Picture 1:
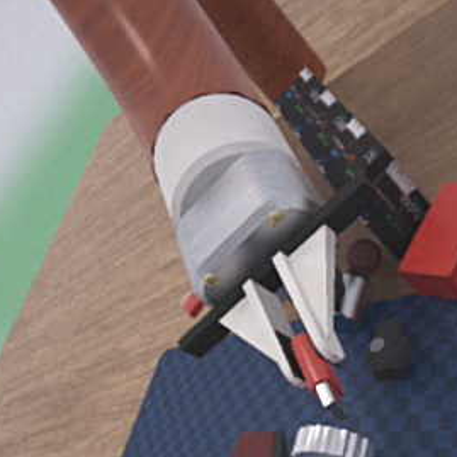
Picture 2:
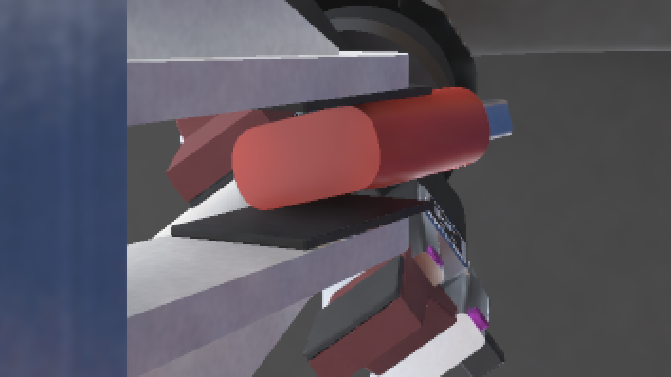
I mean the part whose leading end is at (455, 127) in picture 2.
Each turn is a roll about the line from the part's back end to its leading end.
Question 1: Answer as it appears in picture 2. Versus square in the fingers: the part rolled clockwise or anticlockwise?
Anticlockwise
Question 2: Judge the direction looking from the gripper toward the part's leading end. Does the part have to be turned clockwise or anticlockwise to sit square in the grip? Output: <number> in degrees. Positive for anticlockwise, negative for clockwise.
-14
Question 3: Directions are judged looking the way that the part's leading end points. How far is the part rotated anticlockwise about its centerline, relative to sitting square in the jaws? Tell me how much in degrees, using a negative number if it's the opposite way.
+14
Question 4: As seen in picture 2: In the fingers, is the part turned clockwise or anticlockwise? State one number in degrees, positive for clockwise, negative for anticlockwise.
-14
